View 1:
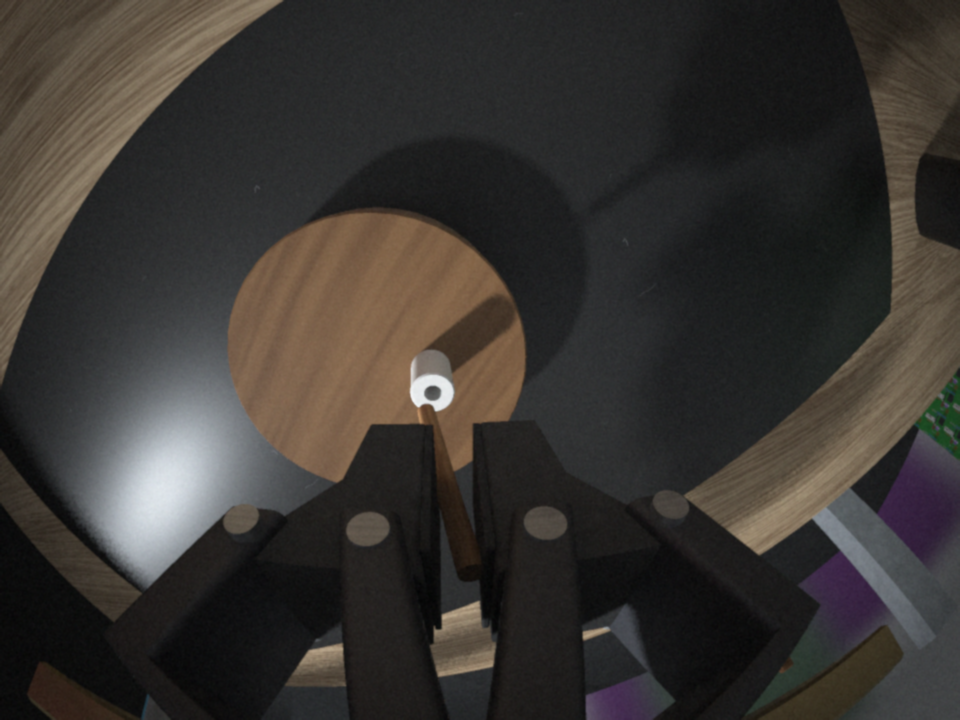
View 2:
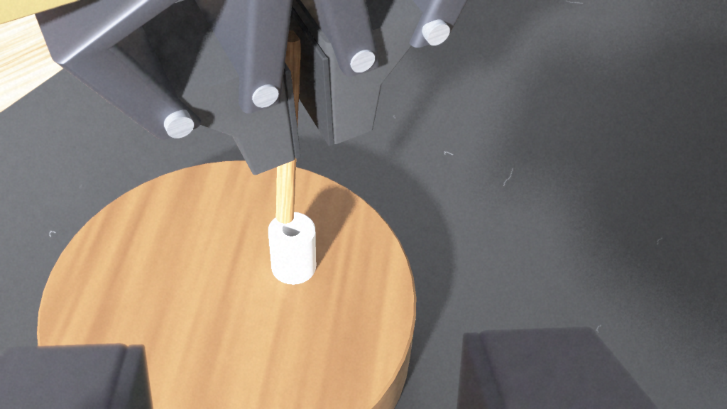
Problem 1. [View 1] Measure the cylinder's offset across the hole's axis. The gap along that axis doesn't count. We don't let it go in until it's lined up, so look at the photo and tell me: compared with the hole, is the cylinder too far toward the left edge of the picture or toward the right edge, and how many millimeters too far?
Toward the left edge, 2 mm
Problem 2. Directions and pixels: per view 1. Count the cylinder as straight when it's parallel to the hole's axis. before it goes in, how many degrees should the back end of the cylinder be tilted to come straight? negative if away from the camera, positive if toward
-4°
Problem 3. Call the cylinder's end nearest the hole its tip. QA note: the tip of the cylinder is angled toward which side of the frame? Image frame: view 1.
Left
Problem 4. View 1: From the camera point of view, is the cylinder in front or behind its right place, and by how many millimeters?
Behind, 1 mm
